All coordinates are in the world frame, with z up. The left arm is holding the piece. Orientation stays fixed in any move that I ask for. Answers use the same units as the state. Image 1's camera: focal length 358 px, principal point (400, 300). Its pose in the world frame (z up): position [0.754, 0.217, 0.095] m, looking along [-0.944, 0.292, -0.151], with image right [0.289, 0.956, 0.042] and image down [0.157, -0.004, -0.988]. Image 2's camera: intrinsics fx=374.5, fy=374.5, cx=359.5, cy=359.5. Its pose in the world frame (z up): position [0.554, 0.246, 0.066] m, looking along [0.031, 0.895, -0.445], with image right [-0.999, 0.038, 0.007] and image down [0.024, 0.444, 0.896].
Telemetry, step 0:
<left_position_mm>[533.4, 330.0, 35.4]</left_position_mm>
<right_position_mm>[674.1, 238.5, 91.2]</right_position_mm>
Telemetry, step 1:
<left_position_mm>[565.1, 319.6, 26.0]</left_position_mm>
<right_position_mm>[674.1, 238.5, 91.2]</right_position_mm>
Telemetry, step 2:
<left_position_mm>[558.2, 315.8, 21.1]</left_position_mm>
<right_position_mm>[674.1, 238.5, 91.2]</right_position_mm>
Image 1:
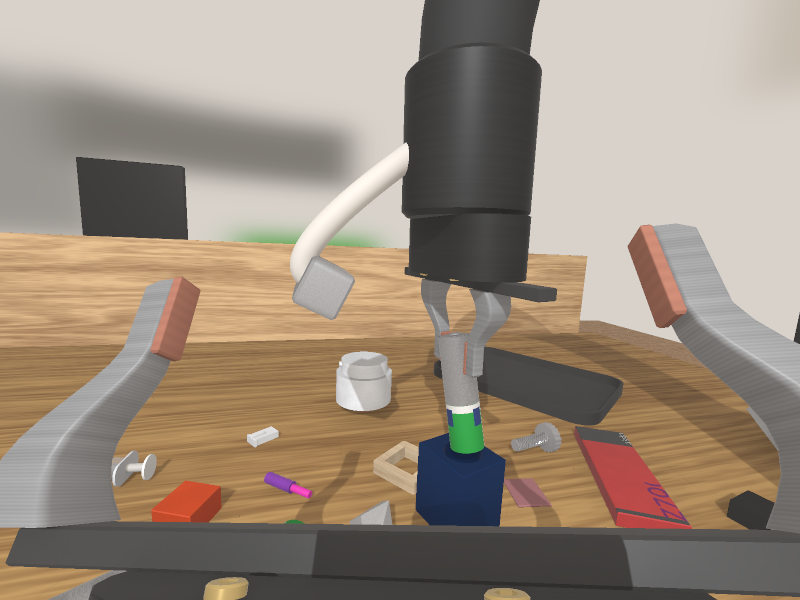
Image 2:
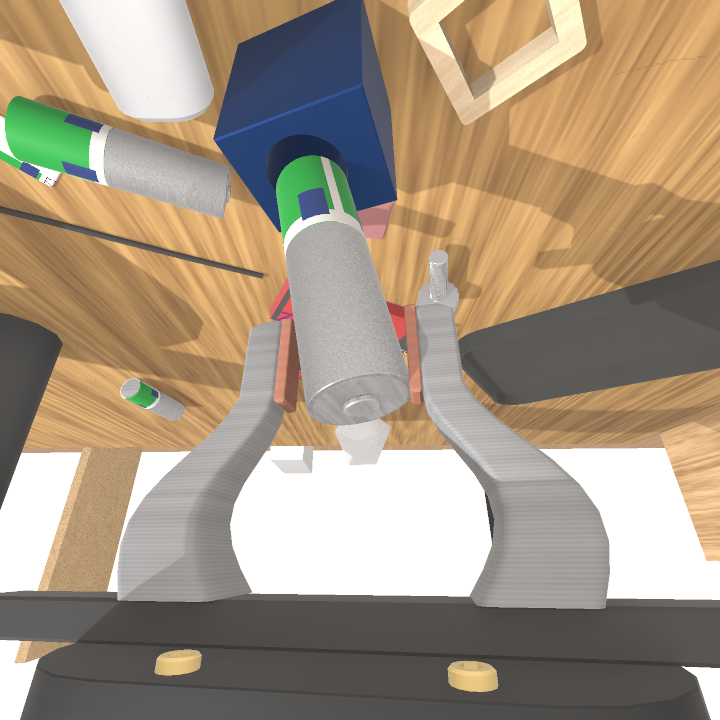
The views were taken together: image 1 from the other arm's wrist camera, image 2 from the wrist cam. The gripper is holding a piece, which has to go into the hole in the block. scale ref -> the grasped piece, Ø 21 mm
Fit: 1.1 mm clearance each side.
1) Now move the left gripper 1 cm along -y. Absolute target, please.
[558.2, 305.8, 21.1]
